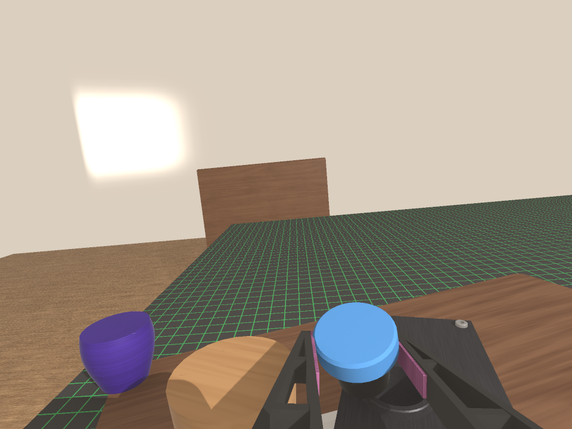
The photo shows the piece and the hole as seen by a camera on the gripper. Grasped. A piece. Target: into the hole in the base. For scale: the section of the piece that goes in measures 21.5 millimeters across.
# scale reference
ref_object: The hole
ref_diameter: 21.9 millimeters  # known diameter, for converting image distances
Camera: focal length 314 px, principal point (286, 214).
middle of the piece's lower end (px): (362, 373)
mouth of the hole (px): (395, 384)
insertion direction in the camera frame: [0.09, 0.98, 0.16]
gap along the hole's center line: 3.3 mm
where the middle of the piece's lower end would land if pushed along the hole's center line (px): (363, 381)
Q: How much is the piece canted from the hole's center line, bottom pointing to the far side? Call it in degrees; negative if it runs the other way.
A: 17
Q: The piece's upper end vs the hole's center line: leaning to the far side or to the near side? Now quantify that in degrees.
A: near side, 17 degrees
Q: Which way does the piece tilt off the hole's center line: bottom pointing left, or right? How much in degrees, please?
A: right, 5 degrees
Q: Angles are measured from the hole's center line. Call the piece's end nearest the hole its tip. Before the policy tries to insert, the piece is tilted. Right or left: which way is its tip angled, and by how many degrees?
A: Right, 5 degrees
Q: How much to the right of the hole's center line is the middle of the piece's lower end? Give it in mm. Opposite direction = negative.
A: -12.1
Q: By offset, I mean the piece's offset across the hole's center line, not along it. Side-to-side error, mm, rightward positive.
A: -12.1 mm
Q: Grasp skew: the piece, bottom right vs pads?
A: yes
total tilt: 18 degrees
